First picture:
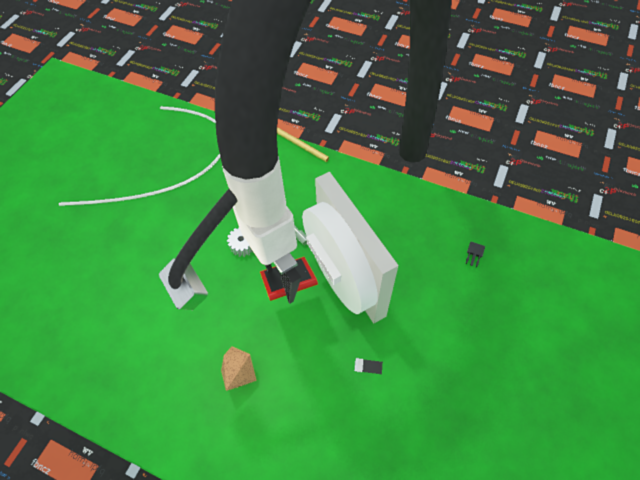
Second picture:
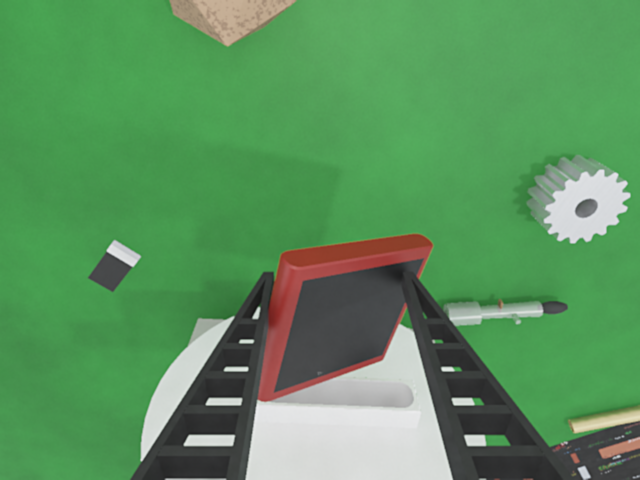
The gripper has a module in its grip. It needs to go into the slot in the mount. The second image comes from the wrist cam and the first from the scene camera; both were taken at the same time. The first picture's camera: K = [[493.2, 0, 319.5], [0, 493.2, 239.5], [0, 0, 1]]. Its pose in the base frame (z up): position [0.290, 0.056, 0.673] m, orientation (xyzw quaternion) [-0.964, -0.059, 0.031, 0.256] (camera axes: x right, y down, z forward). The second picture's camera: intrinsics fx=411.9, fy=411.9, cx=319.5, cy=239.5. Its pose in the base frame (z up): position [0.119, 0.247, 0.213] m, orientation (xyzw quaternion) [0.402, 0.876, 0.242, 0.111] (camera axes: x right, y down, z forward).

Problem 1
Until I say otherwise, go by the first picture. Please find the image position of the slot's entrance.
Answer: [319, 260]

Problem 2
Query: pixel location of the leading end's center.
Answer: [310, 269]

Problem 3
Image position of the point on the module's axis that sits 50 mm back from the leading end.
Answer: [274, 282]

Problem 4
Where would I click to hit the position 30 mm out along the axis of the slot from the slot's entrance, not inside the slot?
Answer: [300, 271]

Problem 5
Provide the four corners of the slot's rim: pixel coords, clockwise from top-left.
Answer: [306, 238], [332, 278], [333, 283], [307, 243]

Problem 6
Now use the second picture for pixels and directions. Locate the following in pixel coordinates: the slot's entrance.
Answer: [337, 391]

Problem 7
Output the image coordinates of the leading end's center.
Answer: [323, 371]

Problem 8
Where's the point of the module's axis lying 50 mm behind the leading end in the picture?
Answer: [354, 279]

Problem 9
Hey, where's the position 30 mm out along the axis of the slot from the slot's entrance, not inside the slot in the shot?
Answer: [343, 344]

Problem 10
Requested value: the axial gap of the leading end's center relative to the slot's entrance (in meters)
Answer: 0.0177 m

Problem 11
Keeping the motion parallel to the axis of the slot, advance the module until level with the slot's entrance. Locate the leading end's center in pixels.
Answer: [320, 398]

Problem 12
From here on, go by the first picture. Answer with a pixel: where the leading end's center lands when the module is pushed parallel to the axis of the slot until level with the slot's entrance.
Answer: [322, 263]

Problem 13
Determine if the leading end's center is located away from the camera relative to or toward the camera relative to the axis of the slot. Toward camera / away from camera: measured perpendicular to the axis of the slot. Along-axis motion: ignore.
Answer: Toward

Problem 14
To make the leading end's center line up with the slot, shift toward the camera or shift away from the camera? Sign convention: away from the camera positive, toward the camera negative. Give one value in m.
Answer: 0.0071

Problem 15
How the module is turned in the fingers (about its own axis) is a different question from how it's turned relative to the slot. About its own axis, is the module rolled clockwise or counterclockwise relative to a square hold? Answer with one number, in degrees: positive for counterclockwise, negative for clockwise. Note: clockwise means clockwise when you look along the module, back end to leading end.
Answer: 32

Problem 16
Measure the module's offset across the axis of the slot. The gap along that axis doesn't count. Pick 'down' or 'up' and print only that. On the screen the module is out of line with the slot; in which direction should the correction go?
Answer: up

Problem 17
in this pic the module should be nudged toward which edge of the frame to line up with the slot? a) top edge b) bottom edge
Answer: a

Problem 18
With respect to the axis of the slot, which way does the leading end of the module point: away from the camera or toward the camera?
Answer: Toward

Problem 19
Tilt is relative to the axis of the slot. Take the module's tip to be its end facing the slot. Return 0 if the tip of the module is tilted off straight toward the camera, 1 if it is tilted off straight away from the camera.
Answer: 0

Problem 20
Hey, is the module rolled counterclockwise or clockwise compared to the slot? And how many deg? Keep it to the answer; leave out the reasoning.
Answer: Counterclockwise, 32 deg

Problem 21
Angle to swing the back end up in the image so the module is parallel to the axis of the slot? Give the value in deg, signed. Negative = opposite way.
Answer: -8

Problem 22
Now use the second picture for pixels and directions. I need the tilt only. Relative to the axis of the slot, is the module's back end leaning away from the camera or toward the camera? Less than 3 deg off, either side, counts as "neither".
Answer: neither

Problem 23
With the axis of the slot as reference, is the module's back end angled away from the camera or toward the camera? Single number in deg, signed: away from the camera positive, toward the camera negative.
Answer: 1

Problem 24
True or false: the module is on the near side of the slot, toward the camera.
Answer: True

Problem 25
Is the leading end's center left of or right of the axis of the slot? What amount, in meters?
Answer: Left, 0.0072 m

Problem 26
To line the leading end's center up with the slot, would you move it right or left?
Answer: Right
